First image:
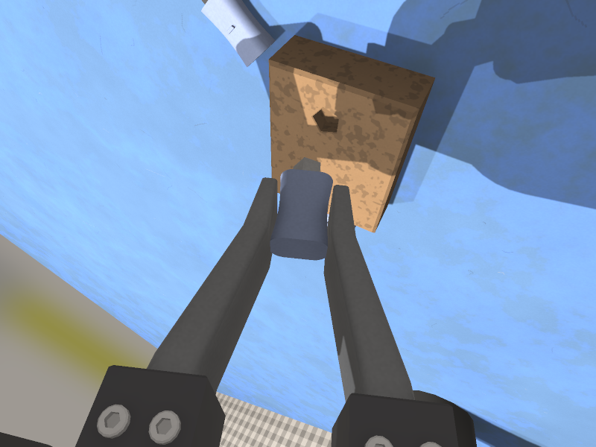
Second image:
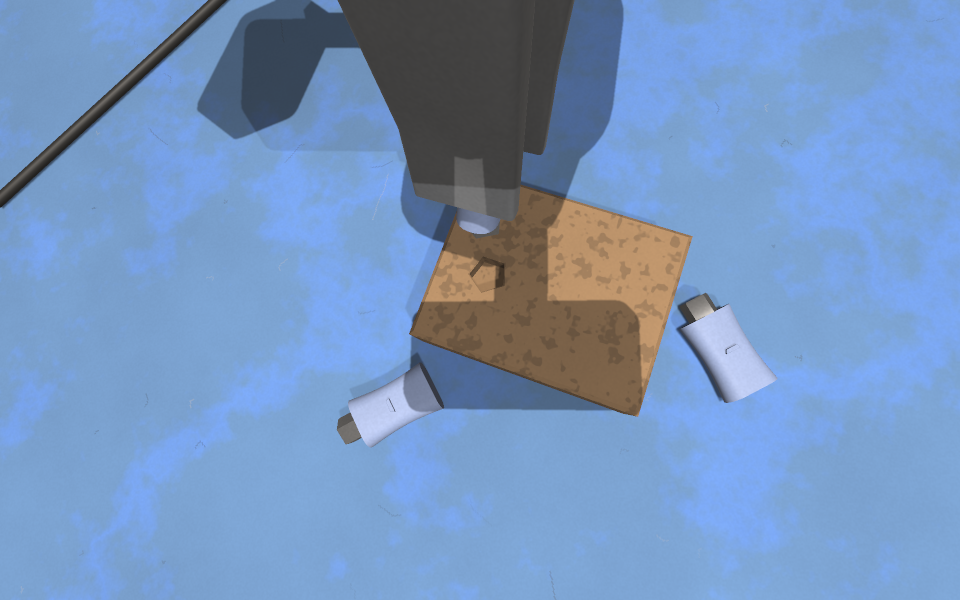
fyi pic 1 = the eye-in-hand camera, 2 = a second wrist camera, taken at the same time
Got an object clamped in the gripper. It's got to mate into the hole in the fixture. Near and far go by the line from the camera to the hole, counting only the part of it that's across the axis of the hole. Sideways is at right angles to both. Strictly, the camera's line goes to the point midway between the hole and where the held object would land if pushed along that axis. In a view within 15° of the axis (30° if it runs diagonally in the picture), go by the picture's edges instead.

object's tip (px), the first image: x=308, y=167
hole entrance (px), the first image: x=326, y=121
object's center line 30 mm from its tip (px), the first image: x=298, y=247
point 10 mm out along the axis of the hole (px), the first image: x=313, y=138
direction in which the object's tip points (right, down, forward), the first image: [0.09, -0.80, 0.60]
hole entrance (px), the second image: x=488, y=273
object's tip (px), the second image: x=482, y=224
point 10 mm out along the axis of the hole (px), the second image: x=485, y=263
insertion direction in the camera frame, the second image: [0.08, 0.18, 0.98]
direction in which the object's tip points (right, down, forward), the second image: [-0.04, 0.51, 0.86]
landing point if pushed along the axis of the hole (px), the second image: x=489, y=256
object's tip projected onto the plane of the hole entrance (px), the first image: x=339, y=123
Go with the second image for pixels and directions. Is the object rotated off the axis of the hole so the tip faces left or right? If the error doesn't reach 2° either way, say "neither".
left
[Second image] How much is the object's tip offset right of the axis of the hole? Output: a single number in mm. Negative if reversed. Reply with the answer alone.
1.5
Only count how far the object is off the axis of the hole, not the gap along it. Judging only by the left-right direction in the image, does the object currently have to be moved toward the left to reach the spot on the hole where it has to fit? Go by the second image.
Yes
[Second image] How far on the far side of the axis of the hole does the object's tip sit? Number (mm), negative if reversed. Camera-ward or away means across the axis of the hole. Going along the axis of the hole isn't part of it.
4.9
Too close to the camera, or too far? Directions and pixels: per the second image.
Too far.
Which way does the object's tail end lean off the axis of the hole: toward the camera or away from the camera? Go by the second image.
away
